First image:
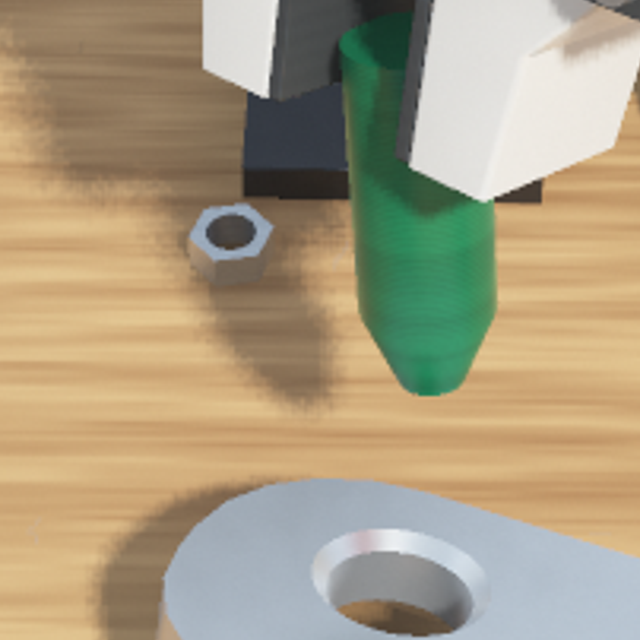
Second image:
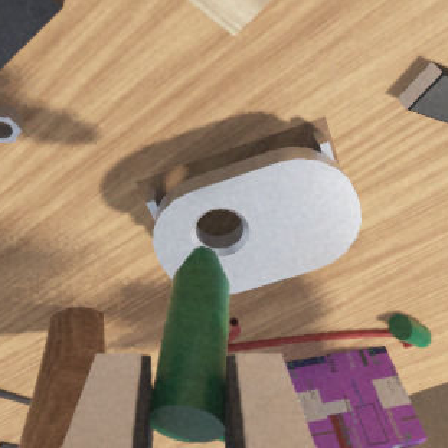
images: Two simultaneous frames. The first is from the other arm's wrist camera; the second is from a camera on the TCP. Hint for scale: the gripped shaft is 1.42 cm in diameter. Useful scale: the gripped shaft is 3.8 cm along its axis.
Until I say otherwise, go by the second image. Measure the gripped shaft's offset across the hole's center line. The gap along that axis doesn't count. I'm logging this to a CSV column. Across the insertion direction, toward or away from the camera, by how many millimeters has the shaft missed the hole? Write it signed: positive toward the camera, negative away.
8
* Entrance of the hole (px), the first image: [401, 580]
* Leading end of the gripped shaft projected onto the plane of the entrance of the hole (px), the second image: [201, 212]
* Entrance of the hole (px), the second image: [220, 232]
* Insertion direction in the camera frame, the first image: [-0.14, 0.90, 0.41]
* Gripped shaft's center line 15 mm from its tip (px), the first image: [425, 249]
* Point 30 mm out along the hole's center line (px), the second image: [229, 313]
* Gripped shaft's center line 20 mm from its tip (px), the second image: [196, 329]
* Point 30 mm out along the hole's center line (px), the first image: [446, 323]
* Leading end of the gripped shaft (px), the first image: [431, 378]
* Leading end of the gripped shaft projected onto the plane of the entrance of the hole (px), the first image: [405, 529]
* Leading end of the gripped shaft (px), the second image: [203, 255]
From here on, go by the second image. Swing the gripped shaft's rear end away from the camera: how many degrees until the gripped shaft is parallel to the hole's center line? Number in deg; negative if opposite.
-8
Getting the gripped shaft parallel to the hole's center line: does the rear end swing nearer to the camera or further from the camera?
Nearer
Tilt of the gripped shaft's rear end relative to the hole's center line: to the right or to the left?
Left
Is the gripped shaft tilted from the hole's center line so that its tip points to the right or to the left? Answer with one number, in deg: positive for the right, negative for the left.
8
